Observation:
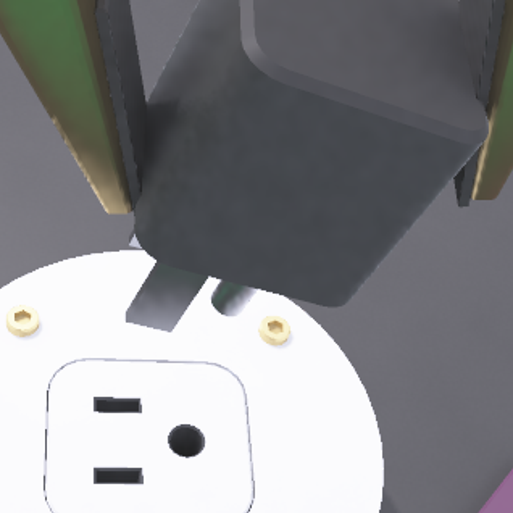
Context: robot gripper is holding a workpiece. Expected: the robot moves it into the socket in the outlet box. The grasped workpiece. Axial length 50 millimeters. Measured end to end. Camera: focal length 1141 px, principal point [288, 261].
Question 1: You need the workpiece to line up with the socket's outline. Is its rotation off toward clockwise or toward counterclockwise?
It's off toward clockwise.

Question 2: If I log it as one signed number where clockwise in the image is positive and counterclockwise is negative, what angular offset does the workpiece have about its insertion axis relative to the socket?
3°

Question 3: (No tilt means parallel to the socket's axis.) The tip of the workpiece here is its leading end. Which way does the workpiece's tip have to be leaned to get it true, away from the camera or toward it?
Away

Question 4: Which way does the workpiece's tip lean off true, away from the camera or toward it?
Toward

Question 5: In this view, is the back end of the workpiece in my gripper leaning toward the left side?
No
